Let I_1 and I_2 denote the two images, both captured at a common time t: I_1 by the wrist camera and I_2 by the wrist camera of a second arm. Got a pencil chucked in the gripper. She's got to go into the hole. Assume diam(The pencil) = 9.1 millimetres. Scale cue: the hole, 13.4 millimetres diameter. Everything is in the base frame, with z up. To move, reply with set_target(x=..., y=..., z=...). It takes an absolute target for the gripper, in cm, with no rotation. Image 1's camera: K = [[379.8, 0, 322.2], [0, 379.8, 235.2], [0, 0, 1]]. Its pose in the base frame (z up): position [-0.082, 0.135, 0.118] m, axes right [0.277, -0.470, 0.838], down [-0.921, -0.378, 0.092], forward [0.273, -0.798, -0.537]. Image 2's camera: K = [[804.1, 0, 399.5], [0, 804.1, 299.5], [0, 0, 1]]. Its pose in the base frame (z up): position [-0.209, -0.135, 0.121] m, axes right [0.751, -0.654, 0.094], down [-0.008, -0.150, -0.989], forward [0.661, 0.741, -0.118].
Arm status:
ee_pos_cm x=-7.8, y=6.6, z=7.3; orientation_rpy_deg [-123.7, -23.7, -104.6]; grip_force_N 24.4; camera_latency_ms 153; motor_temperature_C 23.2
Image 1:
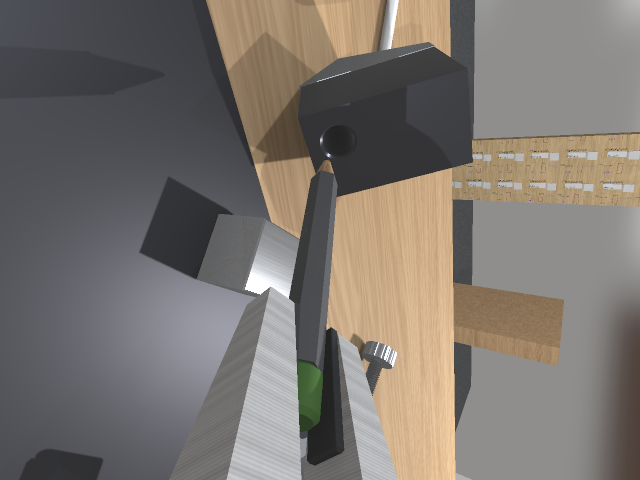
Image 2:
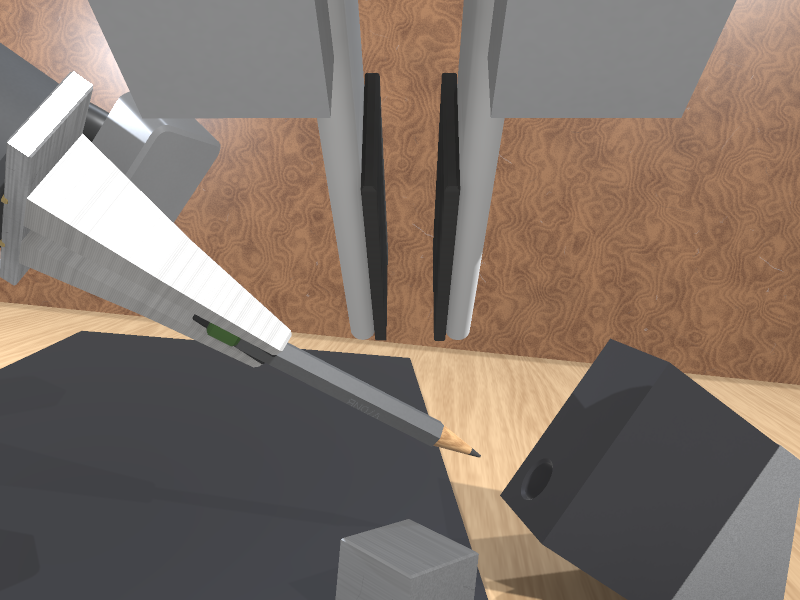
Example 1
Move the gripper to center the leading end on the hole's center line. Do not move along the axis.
set_target(x=-7.8, y=6.2, z=7.7)
